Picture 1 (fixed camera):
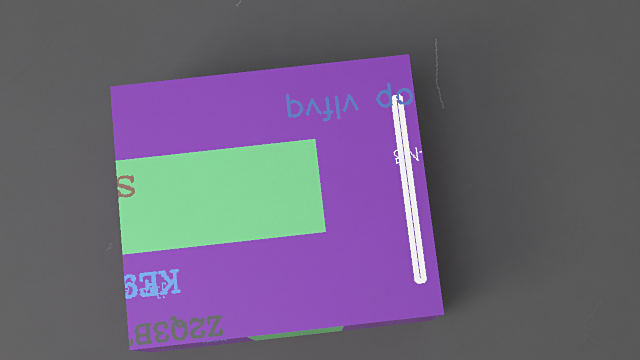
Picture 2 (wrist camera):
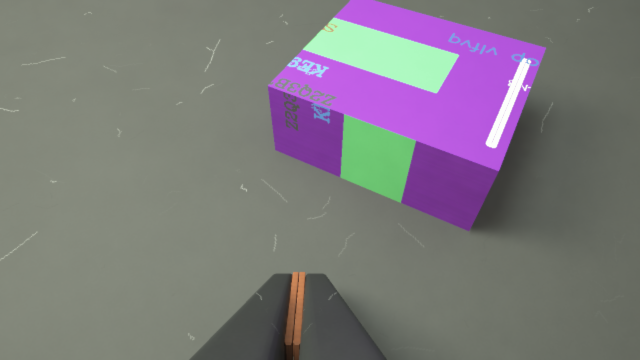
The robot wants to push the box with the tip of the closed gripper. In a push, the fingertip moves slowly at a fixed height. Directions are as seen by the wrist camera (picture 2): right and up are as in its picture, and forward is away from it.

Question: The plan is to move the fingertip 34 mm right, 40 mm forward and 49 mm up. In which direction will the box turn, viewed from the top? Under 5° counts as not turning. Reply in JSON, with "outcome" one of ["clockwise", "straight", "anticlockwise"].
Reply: {"outcome": "straight"}
